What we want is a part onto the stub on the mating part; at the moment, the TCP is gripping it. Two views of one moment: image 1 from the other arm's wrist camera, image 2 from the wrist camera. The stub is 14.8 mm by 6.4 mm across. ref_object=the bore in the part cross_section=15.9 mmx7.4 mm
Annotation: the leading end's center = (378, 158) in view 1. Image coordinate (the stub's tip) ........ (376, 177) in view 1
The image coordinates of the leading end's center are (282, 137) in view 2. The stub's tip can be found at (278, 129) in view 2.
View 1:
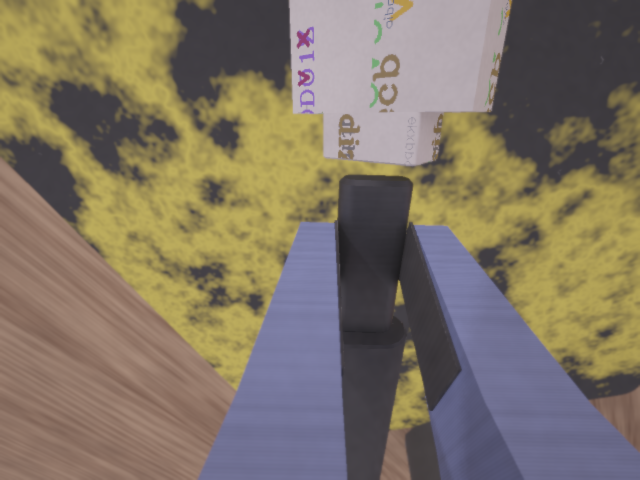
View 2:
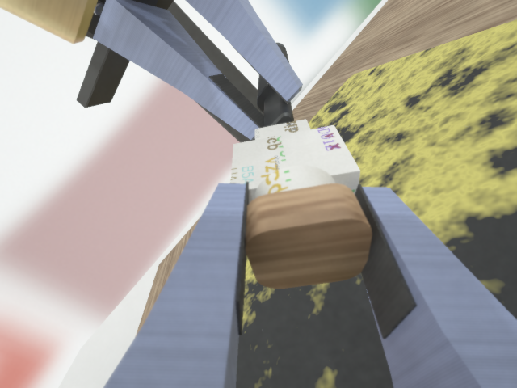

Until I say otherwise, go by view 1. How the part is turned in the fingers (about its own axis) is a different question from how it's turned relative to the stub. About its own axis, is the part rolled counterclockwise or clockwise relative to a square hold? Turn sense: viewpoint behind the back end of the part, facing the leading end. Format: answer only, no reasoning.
Counterclockwise
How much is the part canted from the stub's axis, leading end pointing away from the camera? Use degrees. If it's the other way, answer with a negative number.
-3
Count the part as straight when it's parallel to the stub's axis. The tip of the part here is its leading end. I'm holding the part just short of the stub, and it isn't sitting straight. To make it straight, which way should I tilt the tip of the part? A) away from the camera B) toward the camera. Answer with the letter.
A
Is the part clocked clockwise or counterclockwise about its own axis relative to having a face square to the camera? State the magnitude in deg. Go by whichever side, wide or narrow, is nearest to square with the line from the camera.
29 degrees clockwise
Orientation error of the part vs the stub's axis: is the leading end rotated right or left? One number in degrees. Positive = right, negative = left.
+2
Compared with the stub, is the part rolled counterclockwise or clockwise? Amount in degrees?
39 degrees clockwise
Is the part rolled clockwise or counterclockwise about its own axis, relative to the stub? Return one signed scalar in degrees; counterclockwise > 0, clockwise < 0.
-39
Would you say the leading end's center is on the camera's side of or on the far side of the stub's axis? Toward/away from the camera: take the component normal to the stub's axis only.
Far side
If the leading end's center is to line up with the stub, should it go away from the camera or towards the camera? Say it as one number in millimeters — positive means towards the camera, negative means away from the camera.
+2.3
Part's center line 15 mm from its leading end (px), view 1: (384, 74)
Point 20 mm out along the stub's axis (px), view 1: (388, 62)
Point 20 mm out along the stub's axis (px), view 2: (280, 156)
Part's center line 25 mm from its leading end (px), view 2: (290, 176)
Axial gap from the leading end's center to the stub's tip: 3.3 mm
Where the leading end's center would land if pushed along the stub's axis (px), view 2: (281, 133)
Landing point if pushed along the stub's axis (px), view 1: (376, 175)
